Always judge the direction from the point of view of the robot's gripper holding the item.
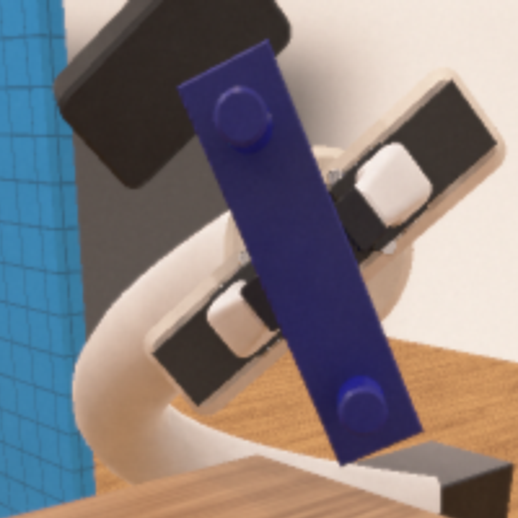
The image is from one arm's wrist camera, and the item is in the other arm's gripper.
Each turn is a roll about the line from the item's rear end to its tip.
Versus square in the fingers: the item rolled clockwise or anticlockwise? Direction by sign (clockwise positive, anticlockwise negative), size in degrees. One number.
-16

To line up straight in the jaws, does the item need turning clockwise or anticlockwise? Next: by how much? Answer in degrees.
Clockwise, 16 deg
